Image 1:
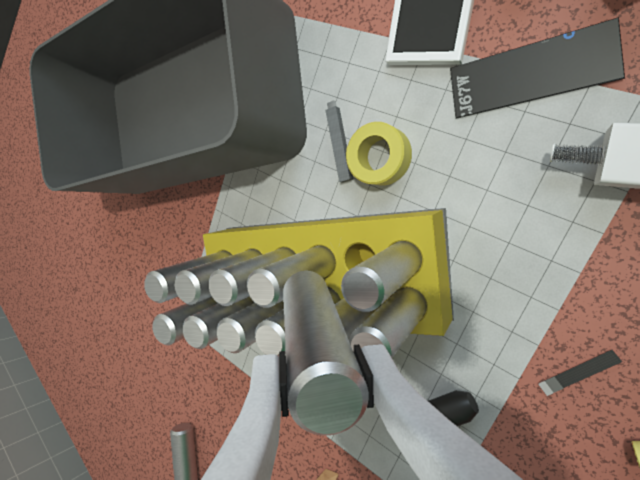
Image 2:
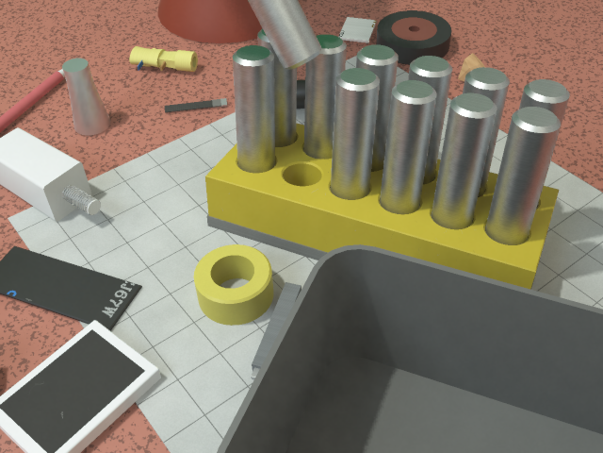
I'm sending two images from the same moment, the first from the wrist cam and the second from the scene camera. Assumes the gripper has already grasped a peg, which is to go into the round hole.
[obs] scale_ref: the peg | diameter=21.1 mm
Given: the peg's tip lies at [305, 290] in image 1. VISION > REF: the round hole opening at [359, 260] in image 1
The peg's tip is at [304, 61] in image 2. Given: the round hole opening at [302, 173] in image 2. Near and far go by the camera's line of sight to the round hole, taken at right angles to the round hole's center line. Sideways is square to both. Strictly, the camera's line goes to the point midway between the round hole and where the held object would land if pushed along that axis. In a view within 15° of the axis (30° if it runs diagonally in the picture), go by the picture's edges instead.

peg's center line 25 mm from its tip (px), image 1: [309, 309]
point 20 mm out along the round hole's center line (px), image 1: [346, 267]
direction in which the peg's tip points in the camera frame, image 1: [-0.09, -0.19, 0.98]
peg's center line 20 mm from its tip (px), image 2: [285, 24]
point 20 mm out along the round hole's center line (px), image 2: [302, 142]
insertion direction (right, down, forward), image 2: [-0.02, 0.77, 0.64]
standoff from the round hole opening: 67.5 mm
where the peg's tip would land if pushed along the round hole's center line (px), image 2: [302, 173]
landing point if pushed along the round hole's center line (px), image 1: [359, 260]
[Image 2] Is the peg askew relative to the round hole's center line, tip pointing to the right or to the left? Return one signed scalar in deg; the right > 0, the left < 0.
+29
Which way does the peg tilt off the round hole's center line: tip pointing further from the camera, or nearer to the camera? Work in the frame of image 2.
nearer
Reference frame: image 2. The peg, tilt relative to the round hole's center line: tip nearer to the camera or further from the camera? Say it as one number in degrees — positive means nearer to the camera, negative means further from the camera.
+20
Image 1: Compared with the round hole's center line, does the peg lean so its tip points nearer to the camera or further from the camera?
further
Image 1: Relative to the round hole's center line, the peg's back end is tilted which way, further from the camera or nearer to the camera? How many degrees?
nearer, 30°
